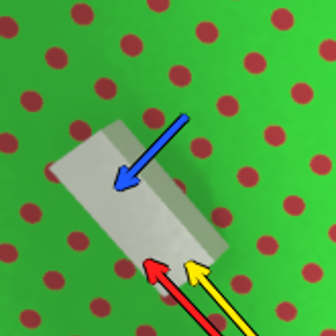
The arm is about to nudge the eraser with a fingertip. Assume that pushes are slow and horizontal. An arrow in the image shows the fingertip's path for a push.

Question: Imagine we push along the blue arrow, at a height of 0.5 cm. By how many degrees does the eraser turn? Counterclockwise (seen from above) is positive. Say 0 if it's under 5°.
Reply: 45
